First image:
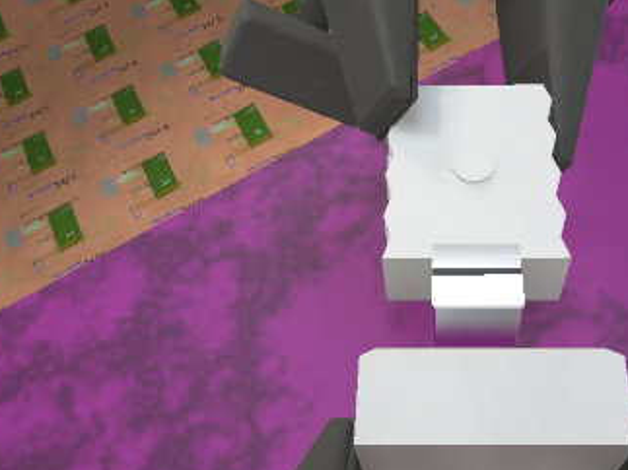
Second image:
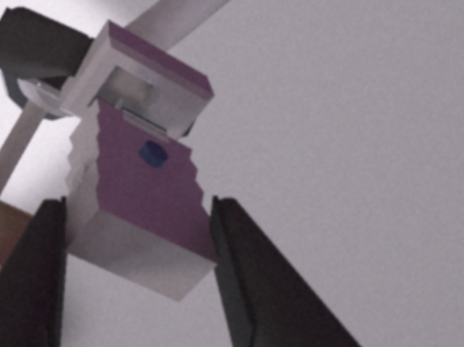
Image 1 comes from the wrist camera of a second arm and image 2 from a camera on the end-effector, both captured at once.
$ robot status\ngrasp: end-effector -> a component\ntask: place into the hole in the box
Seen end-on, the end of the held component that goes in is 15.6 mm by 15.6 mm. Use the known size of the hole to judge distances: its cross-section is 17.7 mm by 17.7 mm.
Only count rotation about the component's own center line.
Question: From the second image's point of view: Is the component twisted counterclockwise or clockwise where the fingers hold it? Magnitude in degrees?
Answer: clockwise, 32.0°

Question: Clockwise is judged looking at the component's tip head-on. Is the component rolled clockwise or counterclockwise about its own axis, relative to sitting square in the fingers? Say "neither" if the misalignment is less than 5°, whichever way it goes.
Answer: counterclockwise

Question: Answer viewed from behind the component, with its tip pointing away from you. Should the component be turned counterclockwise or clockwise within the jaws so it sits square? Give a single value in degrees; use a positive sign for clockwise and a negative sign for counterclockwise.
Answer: -32.0
